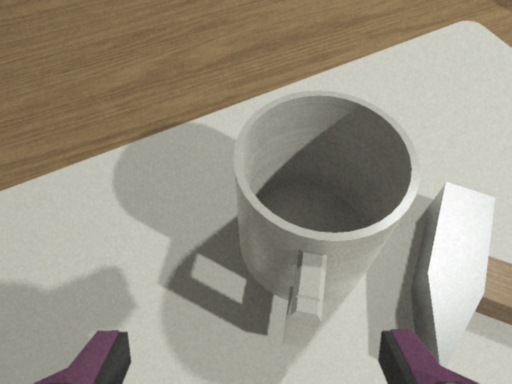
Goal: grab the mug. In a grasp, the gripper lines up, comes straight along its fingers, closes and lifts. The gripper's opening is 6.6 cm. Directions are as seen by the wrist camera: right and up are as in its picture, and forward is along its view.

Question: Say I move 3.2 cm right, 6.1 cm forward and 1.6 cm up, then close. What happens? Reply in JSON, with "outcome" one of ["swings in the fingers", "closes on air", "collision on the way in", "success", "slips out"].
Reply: {"outcome": "success"}

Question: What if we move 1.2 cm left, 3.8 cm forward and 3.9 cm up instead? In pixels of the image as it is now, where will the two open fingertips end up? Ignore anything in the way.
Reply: [130, 198] and [313, 197]

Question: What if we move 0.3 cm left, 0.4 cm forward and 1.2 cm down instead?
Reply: [124, 383] and [364, 382]

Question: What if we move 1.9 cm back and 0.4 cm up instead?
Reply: [102, 359] and [406, 358]

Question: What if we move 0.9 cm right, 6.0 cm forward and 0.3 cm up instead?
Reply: [197, 283] and [356, 282]

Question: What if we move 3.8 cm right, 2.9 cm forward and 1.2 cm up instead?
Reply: [270, 277] and [465, 276]

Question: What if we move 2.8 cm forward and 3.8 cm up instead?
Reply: [156, 200] and [353, 200]
